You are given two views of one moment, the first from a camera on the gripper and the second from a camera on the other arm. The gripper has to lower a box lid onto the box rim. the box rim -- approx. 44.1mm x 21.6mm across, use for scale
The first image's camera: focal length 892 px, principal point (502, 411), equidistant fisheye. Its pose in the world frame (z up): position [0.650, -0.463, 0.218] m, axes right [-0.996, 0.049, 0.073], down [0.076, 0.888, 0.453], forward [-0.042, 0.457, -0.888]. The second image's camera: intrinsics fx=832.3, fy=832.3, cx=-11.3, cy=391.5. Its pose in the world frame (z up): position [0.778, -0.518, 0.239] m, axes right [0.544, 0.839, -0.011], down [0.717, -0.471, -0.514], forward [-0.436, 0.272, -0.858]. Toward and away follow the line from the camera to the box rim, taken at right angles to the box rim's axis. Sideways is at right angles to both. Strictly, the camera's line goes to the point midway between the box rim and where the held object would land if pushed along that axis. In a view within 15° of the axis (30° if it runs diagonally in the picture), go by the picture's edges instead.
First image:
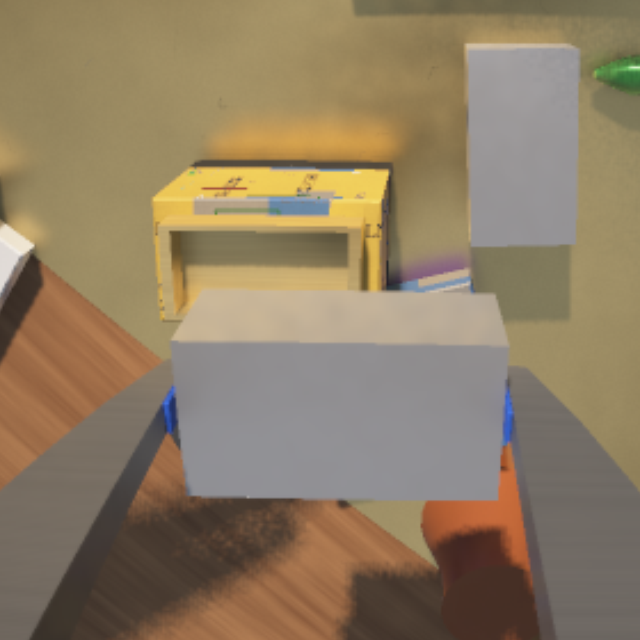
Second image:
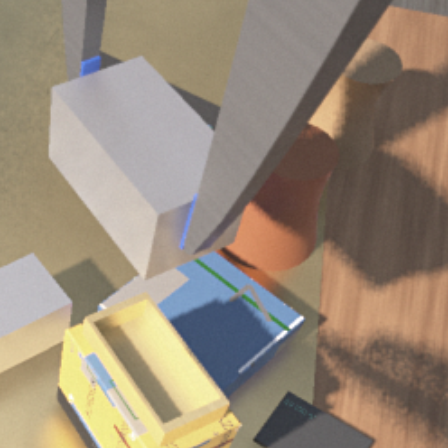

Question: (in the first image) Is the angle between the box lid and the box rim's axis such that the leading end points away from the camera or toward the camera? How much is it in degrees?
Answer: away, 1°
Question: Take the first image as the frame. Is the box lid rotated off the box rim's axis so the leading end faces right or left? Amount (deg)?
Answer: left, 1°
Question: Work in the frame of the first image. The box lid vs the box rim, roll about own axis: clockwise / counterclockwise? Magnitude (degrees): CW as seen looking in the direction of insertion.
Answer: 0°
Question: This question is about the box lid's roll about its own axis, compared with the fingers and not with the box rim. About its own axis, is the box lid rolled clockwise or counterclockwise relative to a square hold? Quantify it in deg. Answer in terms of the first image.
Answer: 0°
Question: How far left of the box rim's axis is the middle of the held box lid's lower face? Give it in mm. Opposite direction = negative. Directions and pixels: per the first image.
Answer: -22
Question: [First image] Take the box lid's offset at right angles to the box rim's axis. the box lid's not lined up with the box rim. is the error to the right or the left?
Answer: to the right
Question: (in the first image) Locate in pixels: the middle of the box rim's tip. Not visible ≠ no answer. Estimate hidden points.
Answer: (258, 274)
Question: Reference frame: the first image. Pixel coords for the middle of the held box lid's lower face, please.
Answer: (347, 362)
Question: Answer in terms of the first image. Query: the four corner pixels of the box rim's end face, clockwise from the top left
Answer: (157, 225), (360, 227), (360, 323), (164, 319)
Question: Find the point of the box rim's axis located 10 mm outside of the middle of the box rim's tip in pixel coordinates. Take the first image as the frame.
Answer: (249, 289)
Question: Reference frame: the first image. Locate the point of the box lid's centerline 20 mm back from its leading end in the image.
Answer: (339, 416)
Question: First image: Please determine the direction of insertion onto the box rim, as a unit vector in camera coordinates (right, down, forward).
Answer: [-0.07, -0.45, 0.89]
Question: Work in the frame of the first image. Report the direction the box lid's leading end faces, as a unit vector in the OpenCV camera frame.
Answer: [-0.10, -0.45, 0.89]
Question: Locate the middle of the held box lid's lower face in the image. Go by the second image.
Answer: (137, 199)
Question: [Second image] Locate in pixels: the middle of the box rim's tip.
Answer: (155, 358)
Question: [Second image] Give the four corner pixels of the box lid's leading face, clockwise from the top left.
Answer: (48, 157), (131, 127), (233, 243), (144, 281)
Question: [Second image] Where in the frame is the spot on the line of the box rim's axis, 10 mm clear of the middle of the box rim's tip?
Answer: (160, 339)
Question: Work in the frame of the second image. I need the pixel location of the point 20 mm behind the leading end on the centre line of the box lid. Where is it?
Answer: (147, 137)
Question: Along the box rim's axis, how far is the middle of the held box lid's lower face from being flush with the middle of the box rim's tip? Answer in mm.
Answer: 43 mm
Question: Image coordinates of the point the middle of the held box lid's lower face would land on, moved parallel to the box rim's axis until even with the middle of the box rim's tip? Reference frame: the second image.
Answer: (117, 300)
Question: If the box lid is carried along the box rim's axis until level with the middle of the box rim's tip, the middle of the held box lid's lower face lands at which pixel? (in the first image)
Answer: (365, 280)
